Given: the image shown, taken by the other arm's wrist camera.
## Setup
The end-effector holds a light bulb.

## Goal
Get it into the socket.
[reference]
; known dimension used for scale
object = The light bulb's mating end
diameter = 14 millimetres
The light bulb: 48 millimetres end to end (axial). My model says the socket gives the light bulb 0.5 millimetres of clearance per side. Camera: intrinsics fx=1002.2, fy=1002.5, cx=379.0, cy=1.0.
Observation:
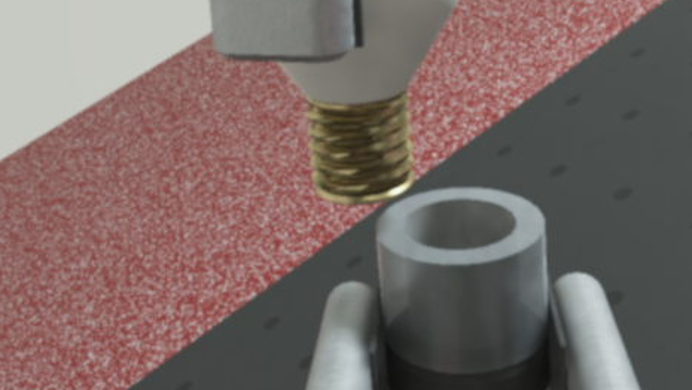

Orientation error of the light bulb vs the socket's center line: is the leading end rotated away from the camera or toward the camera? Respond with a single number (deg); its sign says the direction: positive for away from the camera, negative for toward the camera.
0
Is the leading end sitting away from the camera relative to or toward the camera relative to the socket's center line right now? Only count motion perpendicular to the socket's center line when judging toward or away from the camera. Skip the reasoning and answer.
away
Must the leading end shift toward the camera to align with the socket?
yes
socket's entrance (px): (459, 223)
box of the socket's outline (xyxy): [403, 198, 516, 250]
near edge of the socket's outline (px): (464, 249)
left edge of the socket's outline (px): (403, 226)
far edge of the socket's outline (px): (455, 199)
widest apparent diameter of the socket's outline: 113 px
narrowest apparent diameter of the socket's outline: 51 px
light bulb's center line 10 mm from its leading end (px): (358, 114)
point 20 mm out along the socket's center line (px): (451, 78)
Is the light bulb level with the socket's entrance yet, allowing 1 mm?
no
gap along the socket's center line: 4.7 mm
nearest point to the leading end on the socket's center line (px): (457, 190)
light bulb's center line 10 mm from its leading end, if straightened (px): (358, 114)
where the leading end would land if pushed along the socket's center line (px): (366, 216)
